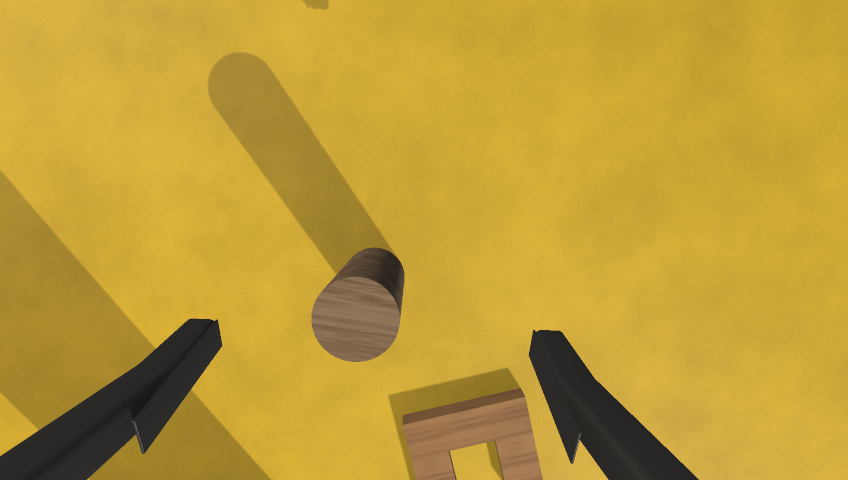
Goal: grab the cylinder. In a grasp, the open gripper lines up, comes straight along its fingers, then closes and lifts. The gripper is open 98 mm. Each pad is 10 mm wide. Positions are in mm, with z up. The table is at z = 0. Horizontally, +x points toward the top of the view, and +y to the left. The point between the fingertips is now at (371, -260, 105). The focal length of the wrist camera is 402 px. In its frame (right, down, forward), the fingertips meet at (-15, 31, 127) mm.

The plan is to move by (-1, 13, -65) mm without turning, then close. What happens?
It's held firmly, and lifts cleanly.
